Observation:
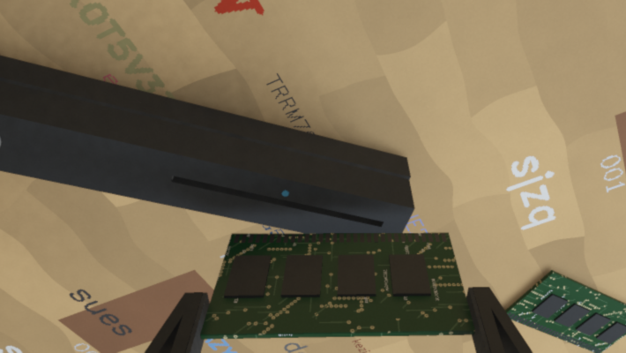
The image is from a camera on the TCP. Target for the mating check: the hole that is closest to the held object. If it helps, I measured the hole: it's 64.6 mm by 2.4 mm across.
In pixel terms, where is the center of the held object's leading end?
(341, 234)
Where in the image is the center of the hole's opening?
(282, 202)
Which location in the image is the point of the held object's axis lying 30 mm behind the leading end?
(339, 321)
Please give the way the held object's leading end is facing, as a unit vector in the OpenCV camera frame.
[-0.04, -0.47, 0.88]
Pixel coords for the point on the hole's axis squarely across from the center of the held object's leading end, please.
(279, 221)
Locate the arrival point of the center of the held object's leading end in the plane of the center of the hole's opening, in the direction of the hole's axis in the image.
(341, 215)
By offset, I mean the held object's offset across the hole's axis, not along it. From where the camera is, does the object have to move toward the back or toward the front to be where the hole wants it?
front
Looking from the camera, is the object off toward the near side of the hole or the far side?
Far side
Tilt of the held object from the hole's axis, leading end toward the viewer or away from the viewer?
away
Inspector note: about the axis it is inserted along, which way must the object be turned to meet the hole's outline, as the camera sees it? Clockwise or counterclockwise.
clockwise
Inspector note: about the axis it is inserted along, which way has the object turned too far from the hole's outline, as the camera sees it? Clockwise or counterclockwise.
counterclockwise
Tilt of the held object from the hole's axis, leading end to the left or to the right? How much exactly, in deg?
right, 0.9 degrees
